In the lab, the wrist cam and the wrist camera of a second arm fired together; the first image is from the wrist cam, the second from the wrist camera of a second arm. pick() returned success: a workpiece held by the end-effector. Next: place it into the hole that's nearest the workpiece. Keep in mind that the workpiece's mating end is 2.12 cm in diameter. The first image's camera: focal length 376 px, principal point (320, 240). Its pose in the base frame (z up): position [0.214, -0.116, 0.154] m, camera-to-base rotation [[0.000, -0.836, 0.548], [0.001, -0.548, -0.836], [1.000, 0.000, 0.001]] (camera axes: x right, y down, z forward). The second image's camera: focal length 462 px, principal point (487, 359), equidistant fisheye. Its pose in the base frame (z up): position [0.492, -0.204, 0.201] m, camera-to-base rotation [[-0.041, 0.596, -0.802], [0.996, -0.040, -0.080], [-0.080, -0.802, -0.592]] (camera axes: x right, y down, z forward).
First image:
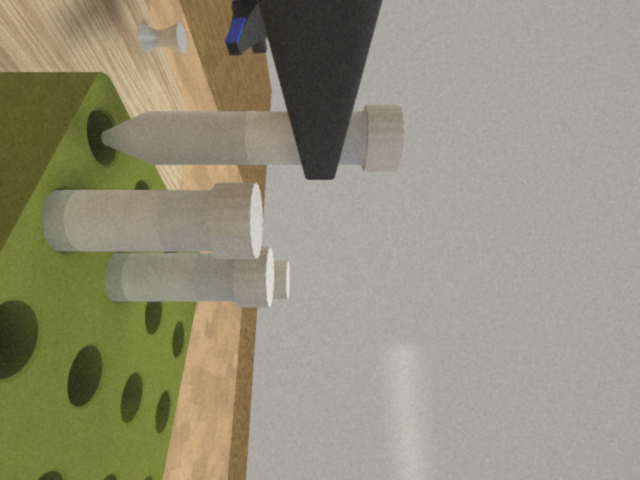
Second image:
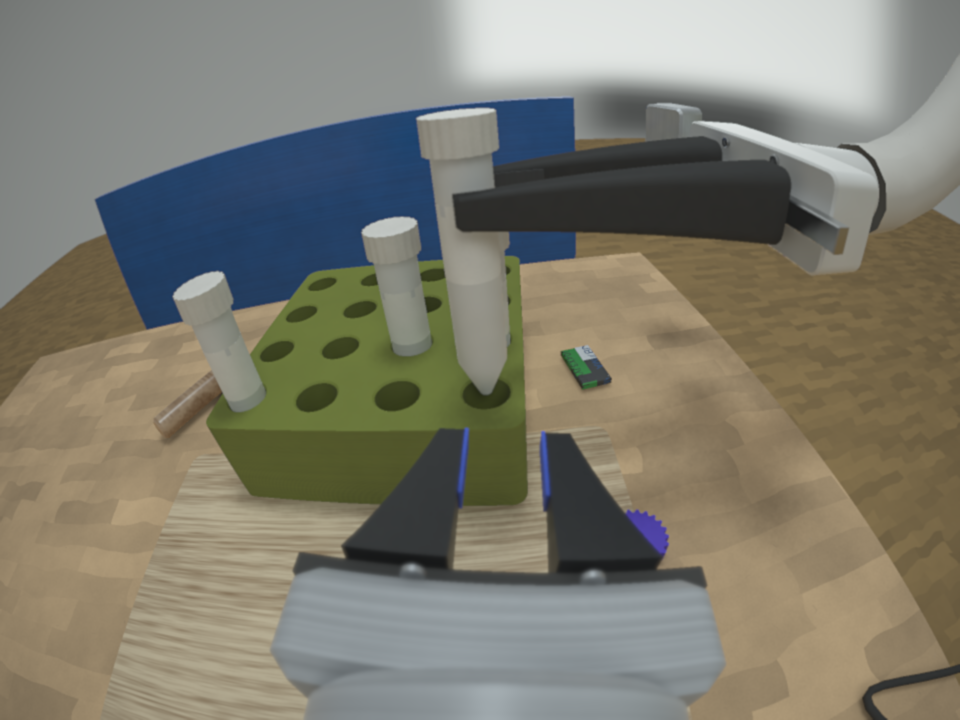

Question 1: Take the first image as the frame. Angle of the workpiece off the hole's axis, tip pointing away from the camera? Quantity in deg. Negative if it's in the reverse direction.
0
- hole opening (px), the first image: (104, 137)
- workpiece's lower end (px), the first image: (105, 138)
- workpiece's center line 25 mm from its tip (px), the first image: (166, 138)
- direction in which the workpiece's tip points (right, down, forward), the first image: [-1.00, 0.00, 0.00]
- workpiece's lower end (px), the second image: (486, 390)
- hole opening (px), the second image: (486, 391)
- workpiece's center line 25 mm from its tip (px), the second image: (481, 345)
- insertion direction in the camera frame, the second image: [0.08, 0.80, 0.59]
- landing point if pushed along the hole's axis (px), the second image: (486, 391)
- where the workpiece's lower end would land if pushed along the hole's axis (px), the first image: (104, 138)
